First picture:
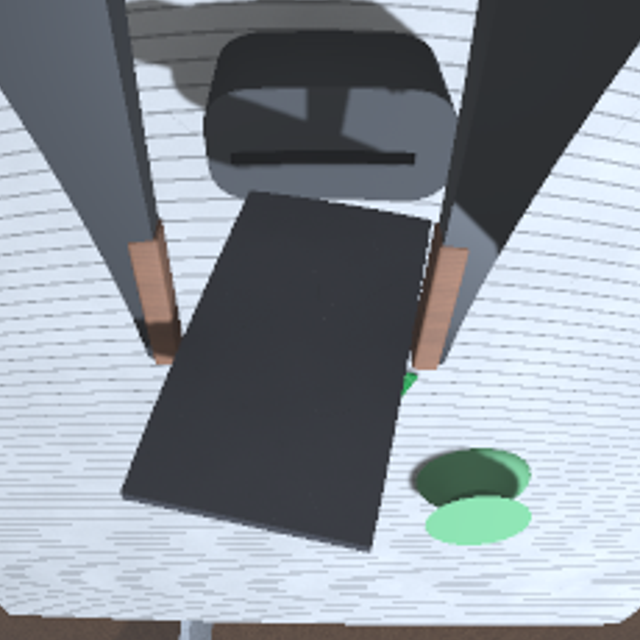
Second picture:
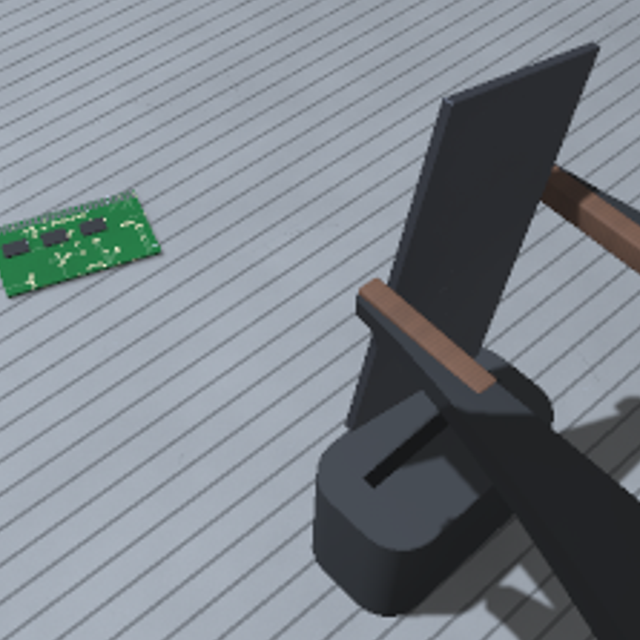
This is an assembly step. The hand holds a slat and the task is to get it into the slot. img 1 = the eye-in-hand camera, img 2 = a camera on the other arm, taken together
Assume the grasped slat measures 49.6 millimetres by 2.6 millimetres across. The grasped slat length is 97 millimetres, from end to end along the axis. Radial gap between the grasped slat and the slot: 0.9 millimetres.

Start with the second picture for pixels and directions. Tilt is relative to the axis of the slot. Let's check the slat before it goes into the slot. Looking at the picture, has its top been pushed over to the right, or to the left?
Right
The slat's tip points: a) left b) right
a
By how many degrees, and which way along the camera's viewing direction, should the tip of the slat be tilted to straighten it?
11° away from the camera
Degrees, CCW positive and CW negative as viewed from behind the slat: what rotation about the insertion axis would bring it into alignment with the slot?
2°
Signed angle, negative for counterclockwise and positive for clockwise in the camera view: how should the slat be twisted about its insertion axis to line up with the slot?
-2°
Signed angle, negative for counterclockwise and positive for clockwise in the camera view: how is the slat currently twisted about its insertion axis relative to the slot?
2°
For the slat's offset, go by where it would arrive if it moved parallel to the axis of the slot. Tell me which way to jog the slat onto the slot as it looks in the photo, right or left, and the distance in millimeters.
Right, 7 millimeters
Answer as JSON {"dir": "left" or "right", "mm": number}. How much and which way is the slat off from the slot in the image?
{"dir": "left", "mm": 7}
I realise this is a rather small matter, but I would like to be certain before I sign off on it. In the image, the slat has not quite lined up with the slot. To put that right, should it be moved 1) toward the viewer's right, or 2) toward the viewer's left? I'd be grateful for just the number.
1
